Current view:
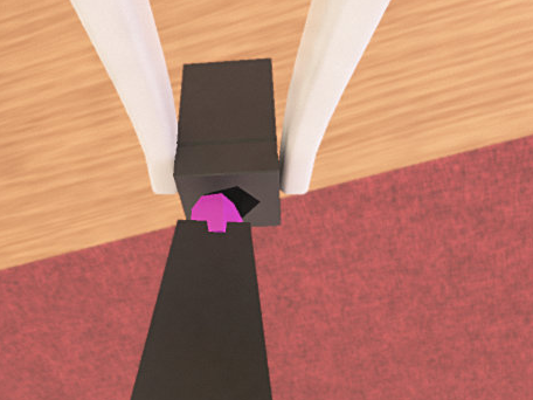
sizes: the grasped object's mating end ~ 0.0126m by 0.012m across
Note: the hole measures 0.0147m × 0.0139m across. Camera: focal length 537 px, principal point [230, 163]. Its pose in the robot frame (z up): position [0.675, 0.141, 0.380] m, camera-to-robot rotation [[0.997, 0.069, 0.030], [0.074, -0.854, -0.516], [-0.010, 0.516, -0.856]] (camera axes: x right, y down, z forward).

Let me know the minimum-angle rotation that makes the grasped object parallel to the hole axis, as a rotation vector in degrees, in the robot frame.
[-1, 2, 1]
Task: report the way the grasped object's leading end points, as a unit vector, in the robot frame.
[0.00, 0.36, -0.93]
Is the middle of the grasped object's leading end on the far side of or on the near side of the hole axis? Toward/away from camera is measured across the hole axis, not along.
near side
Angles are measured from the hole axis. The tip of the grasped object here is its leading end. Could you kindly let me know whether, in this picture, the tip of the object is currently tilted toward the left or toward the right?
The tip is tilted toward the right.
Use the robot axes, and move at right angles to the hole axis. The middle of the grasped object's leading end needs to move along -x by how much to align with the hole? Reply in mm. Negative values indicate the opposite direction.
-3.9
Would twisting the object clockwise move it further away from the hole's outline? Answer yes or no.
Yes
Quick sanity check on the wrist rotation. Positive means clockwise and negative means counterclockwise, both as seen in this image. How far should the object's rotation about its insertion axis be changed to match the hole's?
-6.9°
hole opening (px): [230, 203]
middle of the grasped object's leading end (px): [215, 202]
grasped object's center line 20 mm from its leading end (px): [211, 277]
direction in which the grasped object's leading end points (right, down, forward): [0.04, -0.79, 0.61]
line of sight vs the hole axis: 55.5°
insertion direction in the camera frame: [0.01, -0.78, 0.62]
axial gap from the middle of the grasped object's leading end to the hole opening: 3.0 mm
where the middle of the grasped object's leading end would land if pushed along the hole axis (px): [216, 192]
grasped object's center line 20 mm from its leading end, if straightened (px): [213, 277]
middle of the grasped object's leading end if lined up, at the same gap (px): [230, 213]
